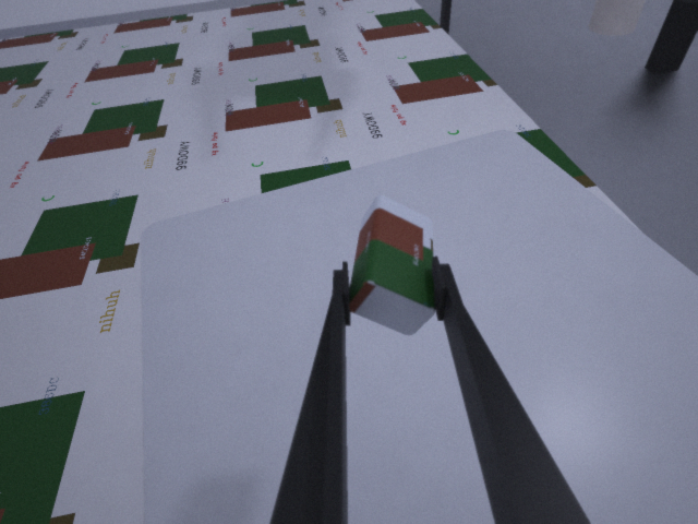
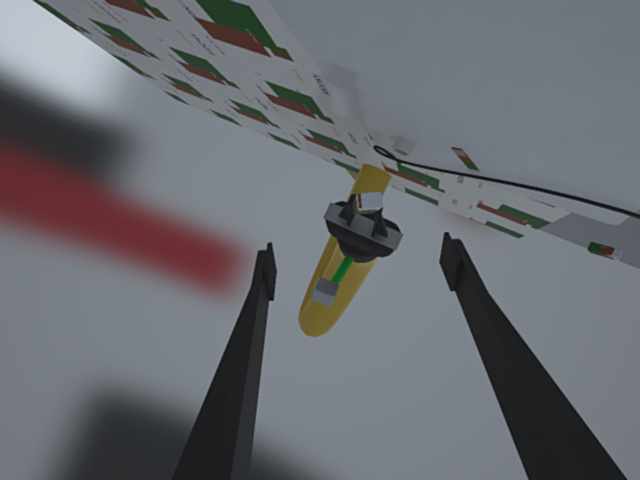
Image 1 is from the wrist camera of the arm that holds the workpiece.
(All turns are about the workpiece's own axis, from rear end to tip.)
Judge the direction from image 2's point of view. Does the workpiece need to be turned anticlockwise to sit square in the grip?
No
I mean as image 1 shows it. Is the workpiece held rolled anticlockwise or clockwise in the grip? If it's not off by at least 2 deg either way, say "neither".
Clockwise
